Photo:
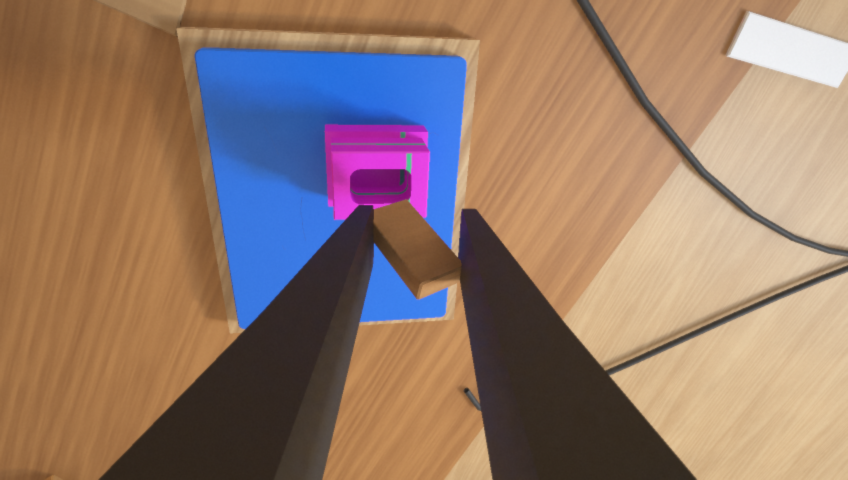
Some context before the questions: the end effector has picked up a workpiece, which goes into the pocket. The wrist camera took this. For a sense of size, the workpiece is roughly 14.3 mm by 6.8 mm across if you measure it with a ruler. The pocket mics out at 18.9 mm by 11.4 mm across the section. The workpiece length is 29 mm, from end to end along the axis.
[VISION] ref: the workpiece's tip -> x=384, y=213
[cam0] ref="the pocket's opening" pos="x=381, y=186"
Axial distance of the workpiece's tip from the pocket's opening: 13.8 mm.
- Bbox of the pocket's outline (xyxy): [350, 168, 411, 204]
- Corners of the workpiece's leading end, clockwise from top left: x=365, y=211, x=405, y=199, x=402, y=214, x=363, y=226
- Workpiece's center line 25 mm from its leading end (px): x=433, y=273
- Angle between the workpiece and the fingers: 43.7 deg
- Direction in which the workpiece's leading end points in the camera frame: [-0.55, -0.65, 0.53]
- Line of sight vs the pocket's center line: 21.6 deg
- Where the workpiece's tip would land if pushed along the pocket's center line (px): x=380, y=194
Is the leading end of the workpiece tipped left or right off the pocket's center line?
Left
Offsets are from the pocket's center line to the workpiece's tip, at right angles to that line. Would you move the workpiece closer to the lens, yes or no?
Yes
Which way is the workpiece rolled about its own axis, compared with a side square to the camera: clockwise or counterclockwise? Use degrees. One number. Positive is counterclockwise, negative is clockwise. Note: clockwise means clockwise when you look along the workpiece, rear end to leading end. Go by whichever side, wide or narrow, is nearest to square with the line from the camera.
-33.6
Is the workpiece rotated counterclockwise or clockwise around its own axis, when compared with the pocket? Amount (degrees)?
0.0 deg
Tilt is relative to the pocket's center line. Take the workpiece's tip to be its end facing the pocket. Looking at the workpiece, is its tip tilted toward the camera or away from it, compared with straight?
toward
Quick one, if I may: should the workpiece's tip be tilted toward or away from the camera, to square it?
Away
